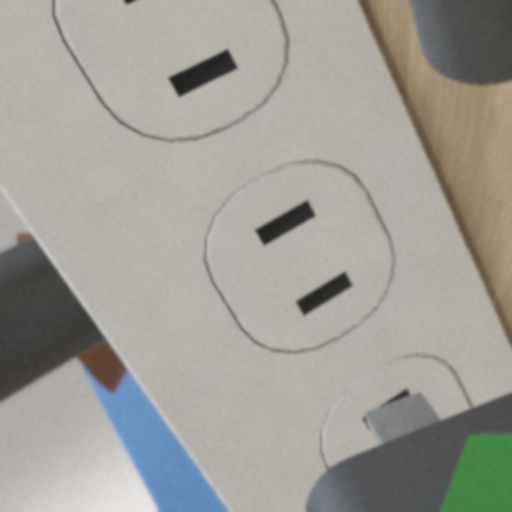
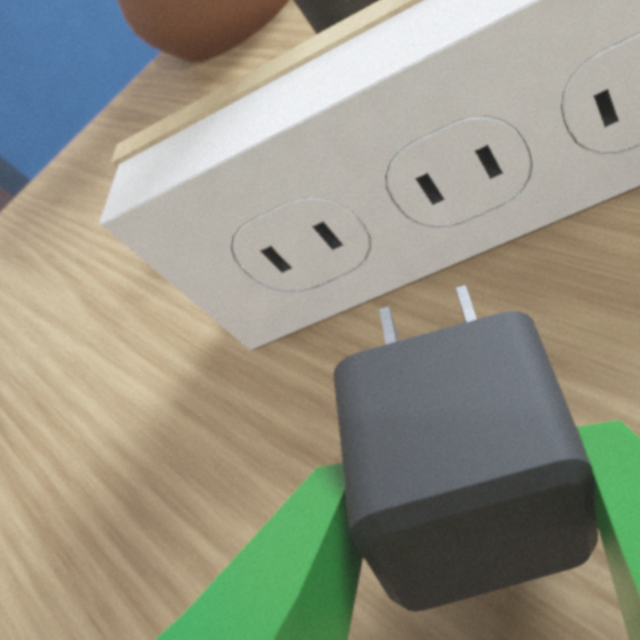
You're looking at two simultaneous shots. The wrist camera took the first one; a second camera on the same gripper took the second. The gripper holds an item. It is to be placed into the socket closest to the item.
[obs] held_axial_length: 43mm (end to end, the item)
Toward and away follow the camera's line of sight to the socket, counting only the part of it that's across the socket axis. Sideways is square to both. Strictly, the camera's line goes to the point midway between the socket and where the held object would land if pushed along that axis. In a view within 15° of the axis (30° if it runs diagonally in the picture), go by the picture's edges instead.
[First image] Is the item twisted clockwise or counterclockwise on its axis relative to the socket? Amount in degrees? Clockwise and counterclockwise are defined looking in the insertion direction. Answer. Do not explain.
Clockwise, 16°
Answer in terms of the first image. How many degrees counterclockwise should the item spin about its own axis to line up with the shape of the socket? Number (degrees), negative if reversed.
16
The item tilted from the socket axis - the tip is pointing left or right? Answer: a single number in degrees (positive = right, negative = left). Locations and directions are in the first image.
1
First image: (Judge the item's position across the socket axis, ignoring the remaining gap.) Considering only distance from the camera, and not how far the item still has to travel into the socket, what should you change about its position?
Move it closer to the camera
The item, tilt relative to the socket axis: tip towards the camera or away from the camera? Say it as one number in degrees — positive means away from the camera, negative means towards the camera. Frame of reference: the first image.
6
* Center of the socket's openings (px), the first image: (305, 258)
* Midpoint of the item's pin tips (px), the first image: (402, 456)
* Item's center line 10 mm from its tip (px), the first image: (432, 506)
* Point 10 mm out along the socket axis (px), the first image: (328, 291)
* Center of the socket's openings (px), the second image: (459, 175)
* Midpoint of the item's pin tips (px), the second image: (426, 309)
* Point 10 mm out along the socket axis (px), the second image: (465, 208)
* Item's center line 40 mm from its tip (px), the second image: (481, 529)
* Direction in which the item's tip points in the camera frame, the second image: [-0.20, -0.69, 0.70]
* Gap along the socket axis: 33 mm
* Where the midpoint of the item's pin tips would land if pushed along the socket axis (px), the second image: (412, 183)
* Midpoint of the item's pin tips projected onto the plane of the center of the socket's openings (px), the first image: (312, 318)
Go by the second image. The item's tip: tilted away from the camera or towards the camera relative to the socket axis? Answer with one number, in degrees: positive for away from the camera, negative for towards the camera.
3
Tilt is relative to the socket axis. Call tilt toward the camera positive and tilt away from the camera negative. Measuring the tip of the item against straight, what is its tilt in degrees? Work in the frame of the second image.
-3°
